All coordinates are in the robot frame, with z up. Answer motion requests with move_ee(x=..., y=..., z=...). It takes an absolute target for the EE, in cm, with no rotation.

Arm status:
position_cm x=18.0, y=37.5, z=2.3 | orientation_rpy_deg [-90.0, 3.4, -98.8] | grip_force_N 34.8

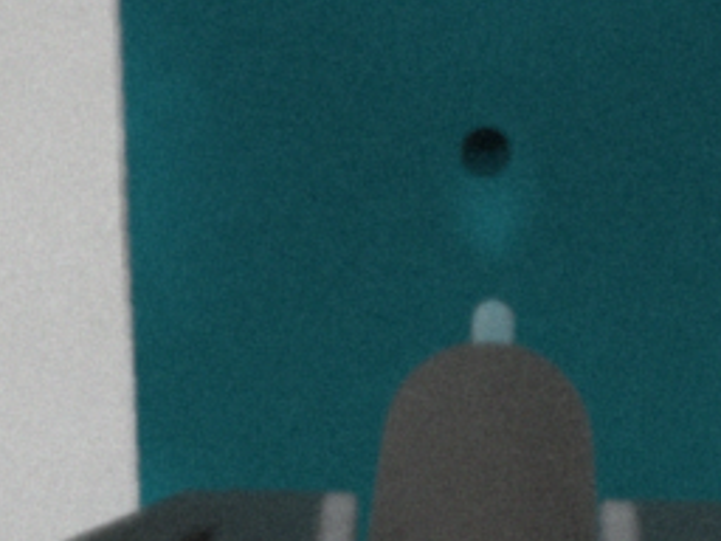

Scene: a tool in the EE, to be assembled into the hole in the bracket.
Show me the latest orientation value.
[-90.0, 3.4, -98.8]
